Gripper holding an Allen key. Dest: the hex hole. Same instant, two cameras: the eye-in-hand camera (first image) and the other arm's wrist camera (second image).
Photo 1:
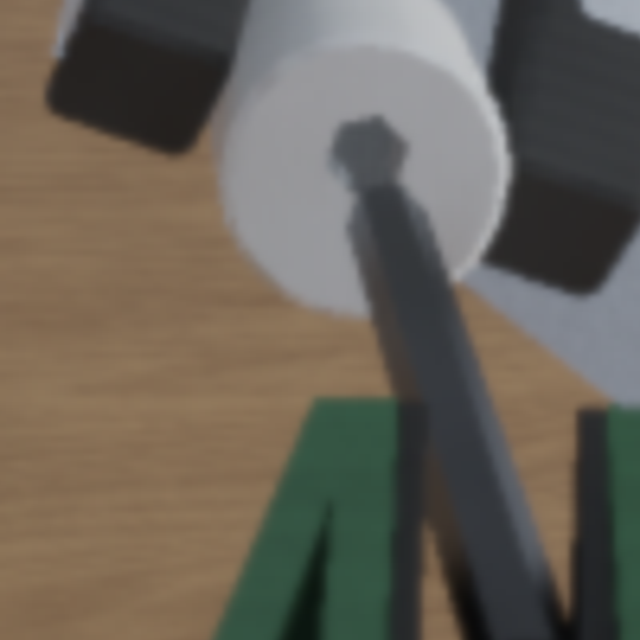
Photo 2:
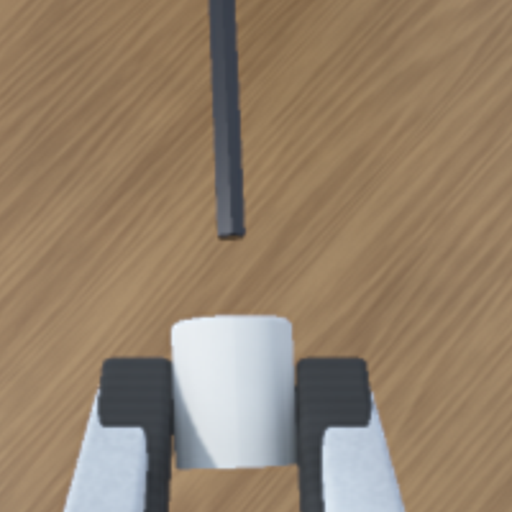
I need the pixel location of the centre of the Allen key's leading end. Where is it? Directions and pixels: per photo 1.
(385, 217)
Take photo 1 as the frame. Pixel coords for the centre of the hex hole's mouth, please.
(367, 155)
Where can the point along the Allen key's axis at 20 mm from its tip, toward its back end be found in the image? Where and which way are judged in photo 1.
(433, 370)
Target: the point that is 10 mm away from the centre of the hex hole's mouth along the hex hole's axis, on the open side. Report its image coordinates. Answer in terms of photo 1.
(386, 219)
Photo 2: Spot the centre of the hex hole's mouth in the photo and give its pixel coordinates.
(234, 321)
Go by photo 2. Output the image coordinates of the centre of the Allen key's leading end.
(231, 238)
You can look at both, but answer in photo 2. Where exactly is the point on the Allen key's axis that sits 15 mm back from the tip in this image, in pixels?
(226, 114)
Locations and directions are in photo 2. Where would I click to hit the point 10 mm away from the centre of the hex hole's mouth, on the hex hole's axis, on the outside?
(231, 235)
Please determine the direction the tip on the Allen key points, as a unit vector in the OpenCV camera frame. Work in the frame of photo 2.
[0.04, 0.97, -0.23]
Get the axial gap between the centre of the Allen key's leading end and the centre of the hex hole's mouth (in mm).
9.6
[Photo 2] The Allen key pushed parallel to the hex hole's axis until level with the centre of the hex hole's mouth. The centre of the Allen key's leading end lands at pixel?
(234, 321)
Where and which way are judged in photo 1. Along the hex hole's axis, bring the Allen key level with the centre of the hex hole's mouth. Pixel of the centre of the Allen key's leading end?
(366, 156)
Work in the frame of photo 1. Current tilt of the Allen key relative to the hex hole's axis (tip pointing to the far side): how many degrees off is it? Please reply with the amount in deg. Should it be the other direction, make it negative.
0
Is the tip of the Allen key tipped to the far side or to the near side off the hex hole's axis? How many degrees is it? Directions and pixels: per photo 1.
0°
